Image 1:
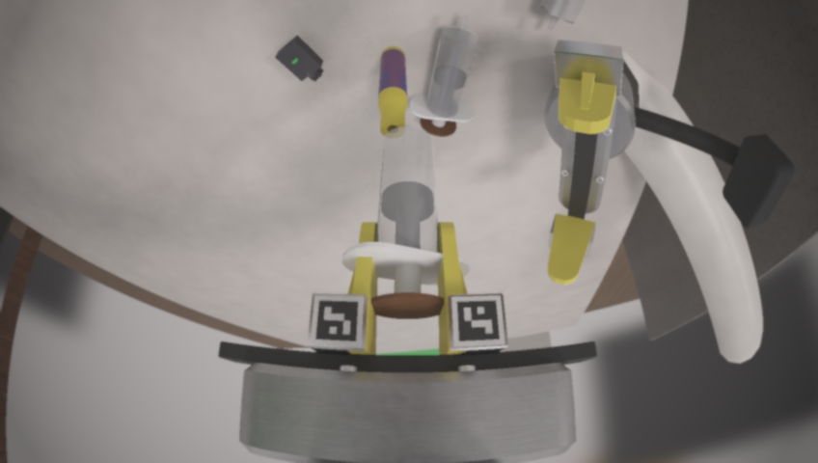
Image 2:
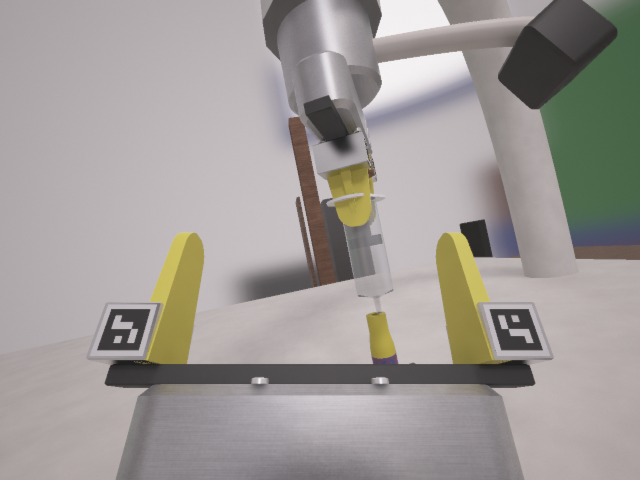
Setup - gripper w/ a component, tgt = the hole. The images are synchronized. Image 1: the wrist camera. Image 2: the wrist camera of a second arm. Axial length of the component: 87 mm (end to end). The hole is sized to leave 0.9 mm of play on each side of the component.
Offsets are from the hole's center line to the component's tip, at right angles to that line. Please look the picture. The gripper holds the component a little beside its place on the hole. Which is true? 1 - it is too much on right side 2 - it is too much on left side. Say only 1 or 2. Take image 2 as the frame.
1
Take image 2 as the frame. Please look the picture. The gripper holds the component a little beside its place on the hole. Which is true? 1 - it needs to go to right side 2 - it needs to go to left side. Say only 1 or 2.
2
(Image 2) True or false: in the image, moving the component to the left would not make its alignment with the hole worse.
True
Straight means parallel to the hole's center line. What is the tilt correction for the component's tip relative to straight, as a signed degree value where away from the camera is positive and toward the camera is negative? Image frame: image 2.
+2°
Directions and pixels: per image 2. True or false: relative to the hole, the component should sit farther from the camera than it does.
True
